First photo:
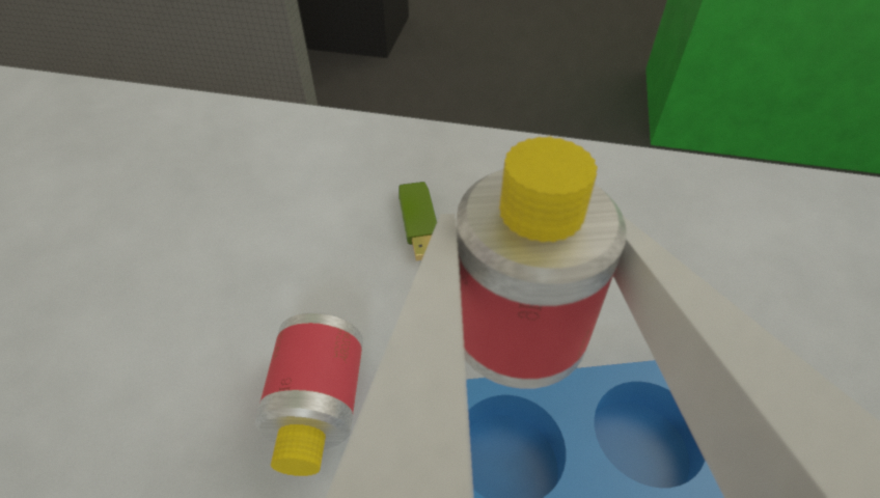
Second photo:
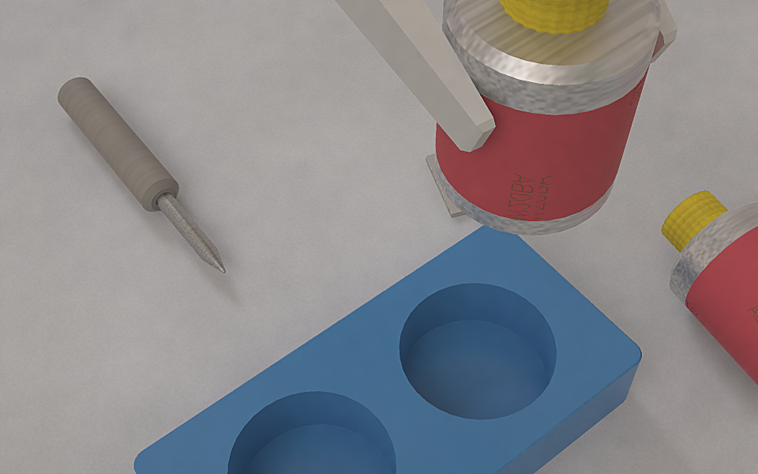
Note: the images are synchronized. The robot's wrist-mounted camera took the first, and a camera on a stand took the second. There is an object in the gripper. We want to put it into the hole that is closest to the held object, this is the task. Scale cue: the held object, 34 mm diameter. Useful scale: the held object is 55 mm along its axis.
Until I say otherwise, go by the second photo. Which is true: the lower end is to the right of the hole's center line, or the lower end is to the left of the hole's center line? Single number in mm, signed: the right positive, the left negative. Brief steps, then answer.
Lower end at (523, 168), hole at (477, 348)
Gap along the axis ≈ 68.5 mm
Pushed straight in, it lands at (497, 349)
Its miss has a component of 20.2 px to the right
Scale that way ≈ 4.09 px/mm
Offset = 20.2 / 4.09 = 4.9 mm
Answer: 4.9

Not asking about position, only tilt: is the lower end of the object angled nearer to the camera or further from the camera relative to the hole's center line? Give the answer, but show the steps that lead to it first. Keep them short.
If it were straight, the object would be seen about 41° from end-on
It's seen about 40° from end-on
Its back end leans 41 - 40 = 1° nearer to the camera, so its lower end points further from the camera
Answer: Further
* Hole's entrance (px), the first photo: (509, 446)
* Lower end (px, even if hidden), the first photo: (518, 332)
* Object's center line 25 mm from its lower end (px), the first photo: (530, 268)
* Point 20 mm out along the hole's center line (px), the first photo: (515, 422)
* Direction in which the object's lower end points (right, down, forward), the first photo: [0.00, 0.68, 0.73]
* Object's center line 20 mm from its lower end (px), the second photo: (536, 96)
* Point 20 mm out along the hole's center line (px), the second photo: (482, 304)
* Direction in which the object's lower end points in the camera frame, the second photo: [0.01, 0.57, 0.82]
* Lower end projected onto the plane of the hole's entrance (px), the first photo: (498, 438)
